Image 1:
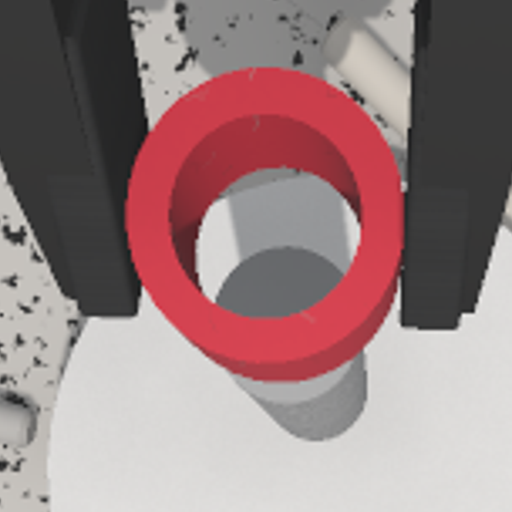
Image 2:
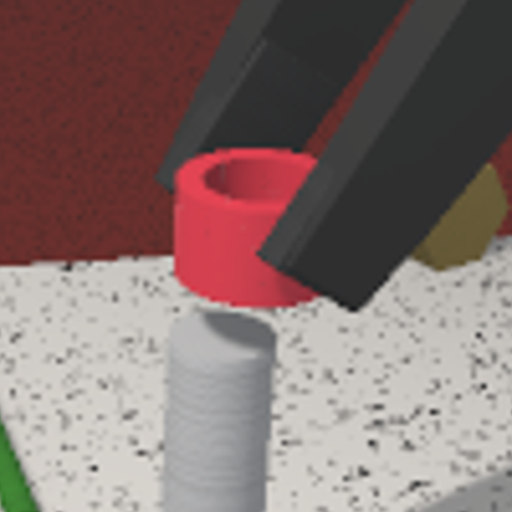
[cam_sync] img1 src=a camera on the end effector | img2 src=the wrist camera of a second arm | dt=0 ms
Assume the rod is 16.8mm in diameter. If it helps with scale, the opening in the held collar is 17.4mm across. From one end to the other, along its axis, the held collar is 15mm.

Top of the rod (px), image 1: (286, 325)
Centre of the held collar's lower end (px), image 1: (280, 257)
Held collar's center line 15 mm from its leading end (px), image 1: (265, 219)
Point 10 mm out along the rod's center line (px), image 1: (278, 309)
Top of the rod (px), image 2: (222, 335)
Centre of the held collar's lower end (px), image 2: (254, 272)
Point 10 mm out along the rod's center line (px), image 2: (225, 277)
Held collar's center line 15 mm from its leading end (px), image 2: (260, 182)
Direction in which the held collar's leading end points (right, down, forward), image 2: [0.02, 0.89, 0.45]
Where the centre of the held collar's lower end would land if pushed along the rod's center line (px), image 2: (251, 328)
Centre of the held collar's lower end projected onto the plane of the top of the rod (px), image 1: (287, 277)
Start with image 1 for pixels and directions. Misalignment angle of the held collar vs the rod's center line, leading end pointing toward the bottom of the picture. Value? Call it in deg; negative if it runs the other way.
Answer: 0
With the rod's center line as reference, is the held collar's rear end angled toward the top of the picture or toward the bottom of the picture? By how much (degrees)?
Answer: 0 degrees
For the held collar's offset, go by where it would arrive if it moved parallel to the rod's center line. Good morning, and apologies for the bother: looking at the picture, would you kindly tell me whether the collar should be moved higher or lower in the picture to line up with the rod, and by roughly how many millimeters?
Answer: Lower, by 5.1 mm
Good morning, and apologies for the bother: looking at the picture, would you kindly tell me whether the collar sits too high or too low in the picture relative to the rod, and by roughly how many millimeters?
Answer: Too high, by 5.1 mm
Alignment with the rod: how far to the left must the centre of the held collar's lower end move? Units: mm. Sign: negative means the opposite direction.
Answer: 0.2
